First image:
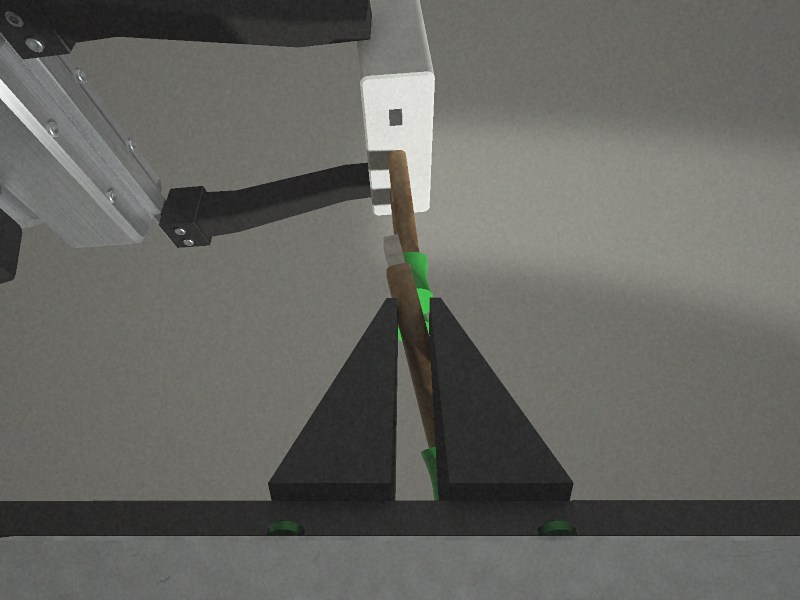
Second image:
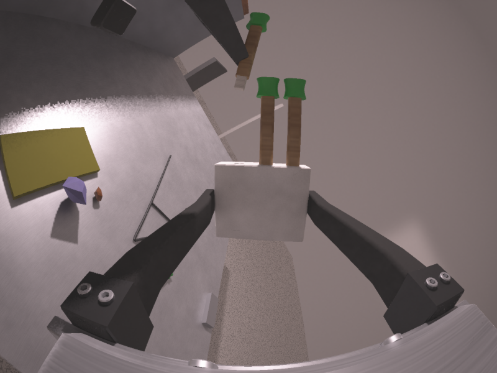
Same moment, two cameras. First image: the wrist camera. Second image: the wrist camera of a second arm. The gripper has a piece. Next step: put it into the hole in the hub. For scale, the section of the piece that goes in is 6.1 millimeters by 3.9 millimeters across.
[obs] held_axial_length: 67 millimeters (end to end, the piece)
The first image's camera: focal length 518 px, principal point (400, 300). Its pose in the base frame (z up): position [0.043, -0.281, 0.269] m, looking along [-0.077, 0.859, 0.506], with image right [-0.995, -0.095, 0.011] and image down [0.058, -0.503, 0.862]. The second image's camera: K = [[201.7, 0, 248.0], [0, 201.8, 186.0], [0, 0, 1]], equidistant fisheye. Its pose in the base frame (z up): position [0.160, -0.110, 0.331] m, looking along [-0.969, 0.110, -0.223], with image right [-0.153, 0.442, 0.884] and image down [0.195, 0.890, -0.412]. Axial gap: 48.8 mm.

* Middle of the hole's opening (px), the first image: (395, 117)
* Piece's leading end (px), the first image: (390, 240)
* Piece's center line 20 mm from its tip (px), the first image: (408, 310)
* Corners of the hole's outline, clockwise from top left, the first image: (388, 109), (402, 108), (402, 125), (389, 126)
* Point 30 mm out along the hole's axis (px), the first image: (404, 188)
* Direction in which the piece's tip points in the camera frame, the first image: [-0.23, -0.91, 0.35]
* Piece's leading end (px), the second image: (239, 89)
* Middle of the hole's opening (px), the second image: (239, 163)
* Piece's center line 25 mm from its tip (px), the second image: (247, 57)
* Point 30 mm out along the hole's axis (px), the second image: (240, 118)
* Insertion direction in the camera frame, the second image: [-0.03, 0.98, 0.20]
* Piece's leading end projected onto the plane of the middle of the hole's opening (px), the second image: (236, 164)
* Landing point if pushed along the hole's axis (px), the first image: (377, 117)
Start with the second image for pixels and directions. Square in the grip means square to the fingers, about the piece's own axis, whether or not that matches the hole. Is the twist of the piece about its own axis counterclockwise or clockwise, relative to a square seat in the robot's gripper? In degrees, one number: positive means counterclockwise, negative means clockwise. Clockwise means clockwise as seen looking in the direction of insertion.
-2.0
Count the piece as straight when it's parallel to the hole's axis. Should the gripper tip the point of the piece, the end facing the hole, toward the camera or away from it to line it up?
Away from it
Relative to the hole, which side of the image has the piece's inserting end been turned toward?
Left
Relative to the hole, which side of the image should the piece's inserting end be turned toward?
Right
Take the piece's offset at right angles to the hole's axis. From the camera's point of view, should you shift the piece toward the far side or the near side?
The far side
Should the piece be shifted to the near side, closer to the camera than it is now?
No
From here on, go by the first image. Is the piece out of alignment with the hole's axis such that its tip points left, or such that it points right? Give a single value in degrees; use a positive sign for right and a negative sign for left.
-7.5
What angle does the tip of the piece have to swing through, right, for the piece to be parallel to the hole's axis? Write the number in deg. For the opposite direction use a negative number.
7.5
